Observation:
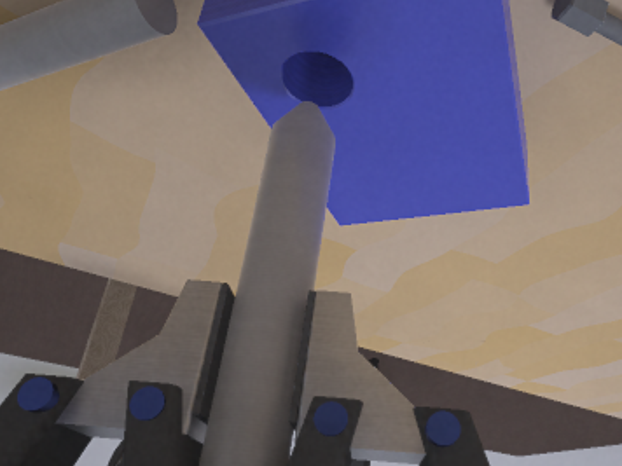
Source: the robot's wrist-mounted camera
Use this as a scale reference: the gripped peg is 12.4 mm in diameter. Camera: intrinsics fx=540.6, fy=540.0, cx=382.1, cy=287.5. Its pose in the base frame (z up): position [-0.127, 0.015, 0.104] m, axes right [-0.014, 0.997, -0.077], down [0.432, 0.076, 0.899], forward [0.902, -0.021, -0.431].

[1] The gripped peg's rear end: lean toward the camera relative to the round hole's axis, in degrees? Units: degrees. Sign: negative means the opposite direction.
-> 0.0

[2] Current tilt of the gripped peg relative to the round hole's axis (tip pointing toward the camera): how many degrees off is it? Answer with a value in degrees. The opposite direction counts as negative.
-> 0.0

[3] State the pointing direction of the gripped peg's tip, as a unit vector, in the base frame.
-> [0.00, 0.00, -1.00]

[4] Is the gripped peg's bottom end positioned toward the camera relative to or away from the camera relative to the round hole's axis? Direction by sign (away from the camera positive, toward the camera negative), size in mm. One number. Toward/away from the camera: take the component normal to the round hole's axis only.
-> 0.4

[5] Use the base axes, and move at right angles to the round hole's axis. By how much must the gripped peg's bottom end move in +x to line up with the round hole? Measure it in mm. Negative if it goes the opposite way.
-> -0.2

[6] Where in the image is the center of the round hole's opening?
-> (317, 82)

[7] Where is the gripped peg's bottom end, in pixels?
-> (308, 109)

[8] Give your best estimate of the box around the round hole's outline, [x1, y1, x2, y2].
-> [281, 52, 352, 108]

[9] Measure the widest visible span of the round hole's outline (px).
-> 73 px

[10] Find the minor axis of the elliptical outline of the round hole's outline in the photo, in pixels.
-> 53 px

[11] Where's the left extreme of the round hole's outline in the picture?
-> (281, 73)

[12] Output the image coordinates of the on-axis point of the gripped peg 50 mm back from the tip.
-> (265, 348)

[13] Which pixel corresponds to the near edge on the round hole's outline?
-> (322, 54)

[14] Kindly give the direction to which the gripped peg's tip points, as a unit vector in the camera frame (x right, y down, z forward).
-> [0.08, -0.90, 0.43]

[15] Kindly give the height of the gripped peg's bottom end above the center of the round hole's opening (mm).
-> 7.2 mm

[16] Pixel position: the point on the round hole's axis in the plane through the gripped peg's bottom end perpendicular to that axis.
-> (312, 108)

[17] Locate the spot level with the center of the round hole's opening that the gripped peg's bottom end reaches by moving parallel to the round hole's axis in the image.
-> (313, 82)
